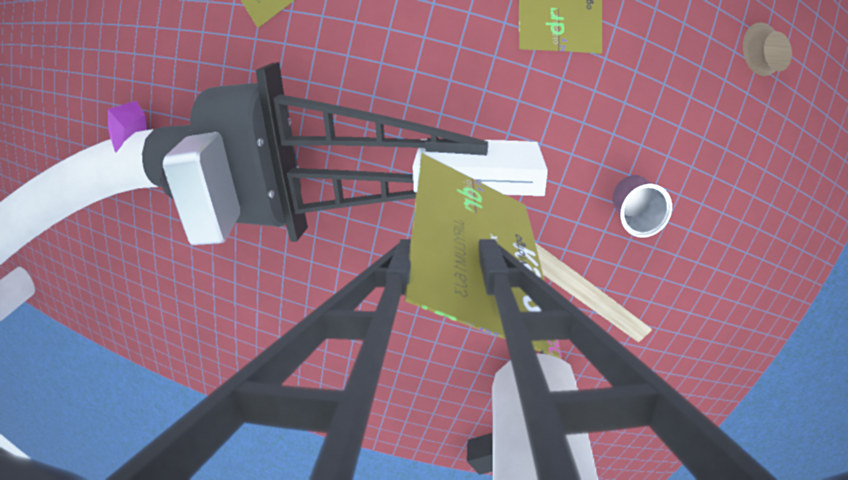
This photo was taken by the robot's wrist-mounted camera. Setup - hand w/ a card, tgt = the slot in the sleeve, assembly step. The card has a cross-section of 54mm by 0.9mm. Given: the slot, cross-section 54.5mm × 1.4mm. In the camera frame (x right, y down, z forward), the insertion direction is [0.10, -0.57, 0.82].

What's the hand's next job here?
Tilt the card's tail end 3.0 degrees left and 3.7 degrees toward the camera, pivoting on its tip. Roll it 29.8 degrees counterclockwise, as seen from its tail end. Move the card 2.2 mm right and 12.7 mm away from the camera. Then slide it straight in.
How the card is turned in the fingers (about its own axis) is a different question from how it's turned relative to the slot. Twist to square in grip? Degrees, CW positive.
-29.8°
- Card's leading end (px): x=475, y=180
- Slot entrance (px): x=480, y=180
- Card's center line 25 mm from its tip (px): x=478, y=211
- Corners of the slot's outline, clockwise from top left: x=428, y=178, x=531, y=181, x=531, y=183, x=428, y=180
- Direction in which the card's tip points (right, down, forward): [0.04, -0.62, 0.79]
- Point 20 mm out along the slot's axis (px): x=480, y=199
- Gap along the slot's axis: 24.9 mm
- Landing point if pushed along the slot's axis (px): x=475, y=157
